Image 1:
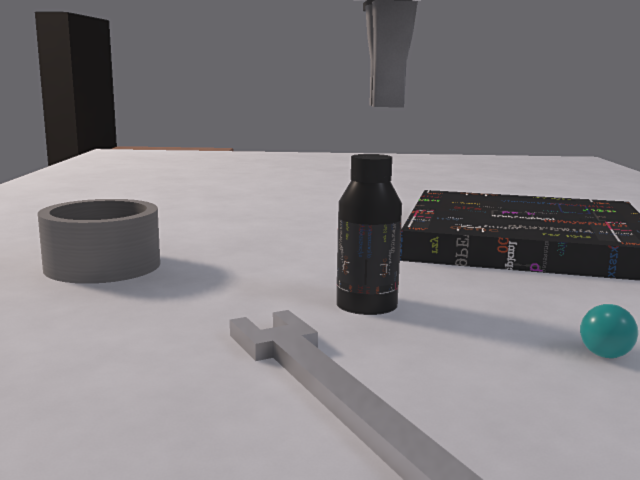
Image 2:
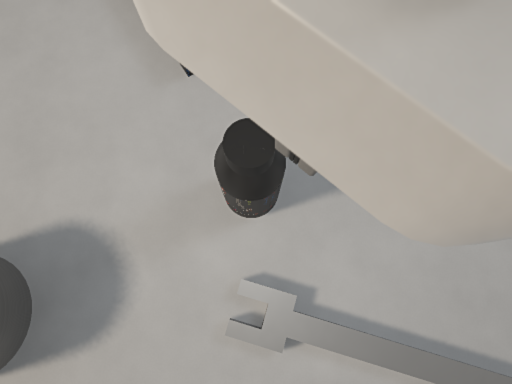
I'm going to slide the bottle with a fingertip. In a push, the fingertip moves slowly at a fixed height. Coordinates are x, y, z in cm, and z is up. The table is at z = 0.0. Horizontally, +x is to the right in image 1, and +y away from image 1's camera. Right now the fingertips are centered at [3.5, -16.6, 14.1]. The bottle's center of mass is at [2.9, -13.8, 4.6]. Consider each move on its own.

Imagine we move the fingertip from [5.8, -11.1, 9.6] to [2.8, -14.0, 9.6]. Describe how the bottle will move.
It starts to tip over.

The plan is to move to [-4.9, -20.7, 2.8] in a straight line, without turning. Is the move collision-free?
Yes.

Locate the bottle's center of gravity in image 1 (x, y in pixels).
[368, 241]

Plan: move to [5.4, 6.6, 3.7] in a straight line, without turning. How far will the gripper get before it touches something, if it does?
All the way
